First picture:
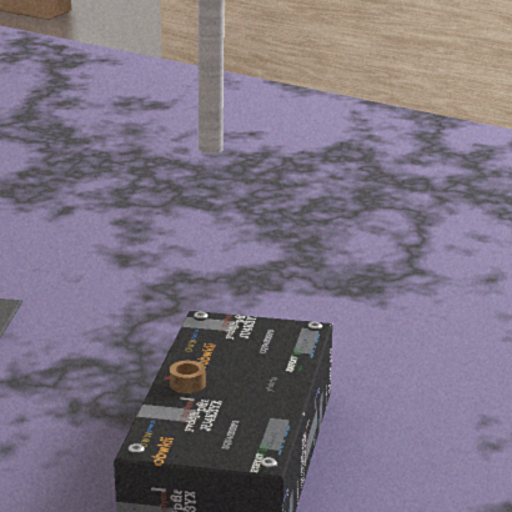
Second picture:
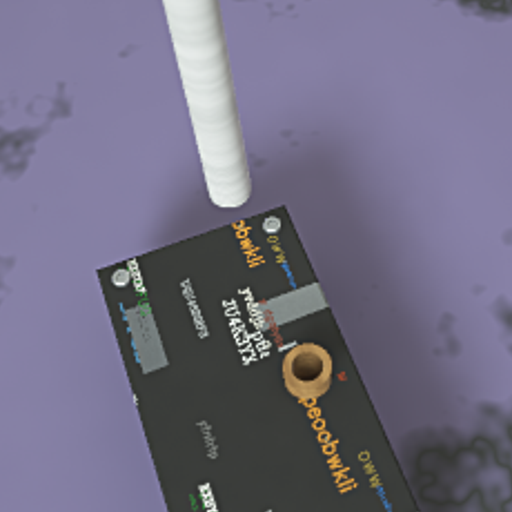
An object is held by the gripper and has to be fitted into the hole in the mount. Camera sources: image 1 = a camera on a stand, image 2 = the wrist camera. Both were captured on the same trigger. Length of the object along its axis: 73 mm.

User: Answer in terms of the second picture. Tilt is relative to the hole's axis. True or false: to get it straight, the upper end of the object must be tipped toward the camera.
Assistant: False

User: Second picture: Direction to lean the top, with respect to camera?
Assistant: Away from the camera.

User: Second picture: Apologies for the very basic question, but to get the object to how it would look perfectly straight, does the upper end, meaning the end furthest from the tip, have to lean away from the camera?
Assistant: Yes

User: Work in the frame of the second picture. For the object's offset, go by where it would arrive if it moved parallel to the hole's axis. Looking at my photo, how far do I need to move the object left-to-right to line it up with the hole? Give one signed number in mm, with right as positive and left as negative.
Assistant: +9.7 mm

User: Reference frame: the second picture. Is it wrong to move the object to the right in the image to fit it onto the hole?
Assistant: No
